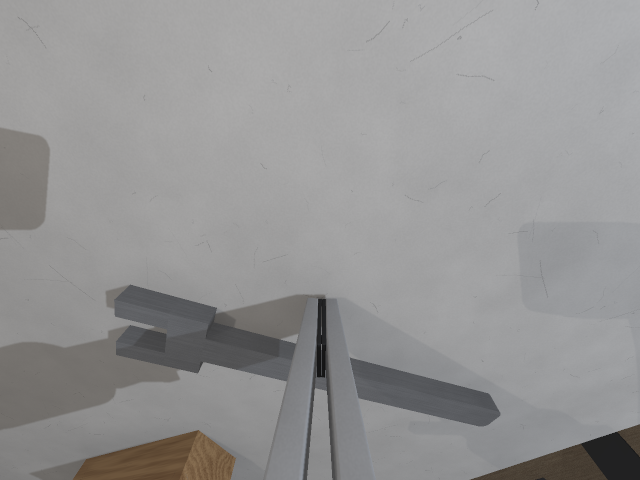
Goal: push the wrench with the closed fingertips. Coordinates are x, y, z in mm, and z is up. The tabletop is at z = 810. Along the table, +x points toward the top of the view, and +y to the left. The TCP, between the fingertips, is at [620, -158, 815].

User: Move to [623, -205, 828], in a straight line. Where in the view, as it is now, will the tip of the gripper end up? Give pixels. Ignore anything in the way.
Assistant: [421, 331]

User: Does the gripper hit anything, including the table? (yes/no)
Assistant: no

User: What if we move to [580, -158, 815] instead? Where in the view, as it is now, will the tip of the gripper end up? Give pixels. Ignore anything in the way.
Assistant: [321, 364]

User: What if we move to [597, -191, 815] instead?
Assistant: [379, 346]

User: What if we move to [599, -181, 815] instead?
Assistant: [363, 343]

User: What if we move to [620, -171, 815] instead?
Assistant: [347, 315]
